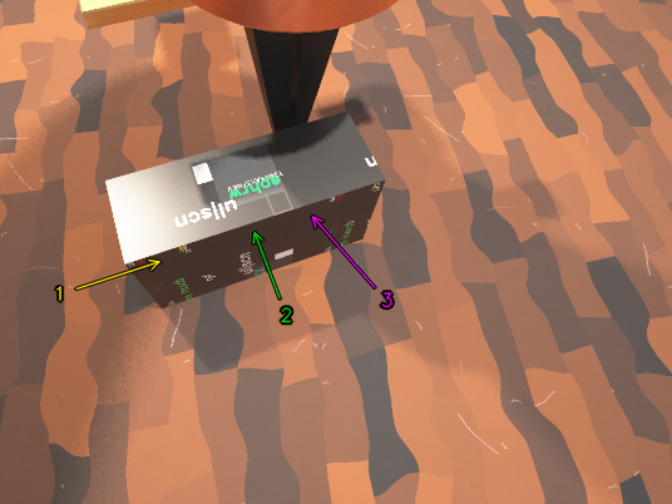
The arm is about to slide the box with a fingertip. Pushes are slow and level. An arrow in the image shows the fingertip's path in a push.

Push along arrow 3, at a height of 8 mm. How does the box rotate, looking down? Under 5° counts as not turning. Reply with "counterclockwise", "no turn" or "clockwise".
counterclockwise
